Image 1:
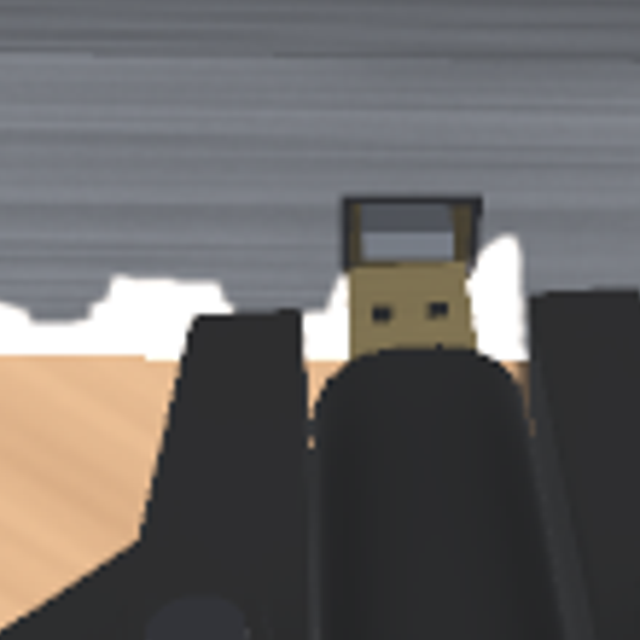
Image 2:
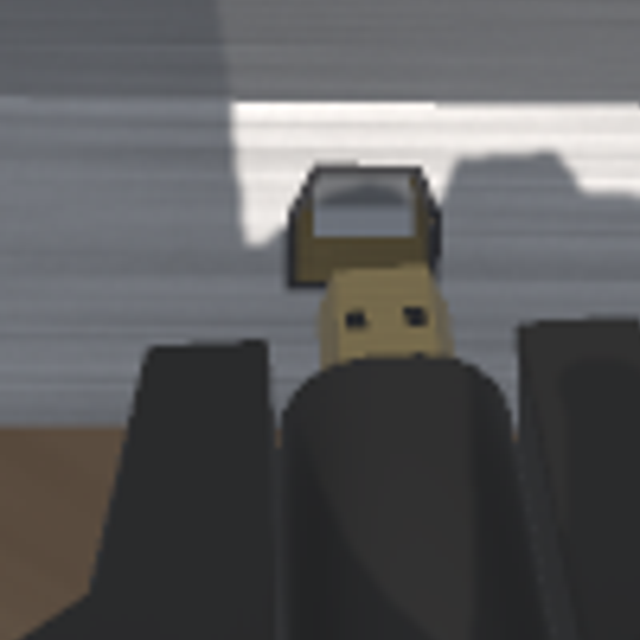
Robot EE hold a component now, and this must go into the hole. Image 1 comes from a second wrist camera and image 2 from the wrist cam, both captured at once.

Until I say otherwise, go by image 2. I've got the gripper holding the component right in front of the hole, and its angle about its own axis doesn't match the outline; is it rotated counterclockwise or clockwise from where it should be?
It's rotated 5° counterclockwise from where it should be.
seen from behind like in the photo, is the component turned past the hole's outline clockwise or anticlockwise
anticlockwise
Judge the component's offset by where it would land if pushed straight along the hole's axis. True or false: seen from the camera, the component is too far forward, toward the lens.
False
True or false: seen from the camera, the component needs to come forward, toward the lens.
True
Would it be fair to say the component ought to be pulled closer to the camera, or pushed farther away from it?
pulled
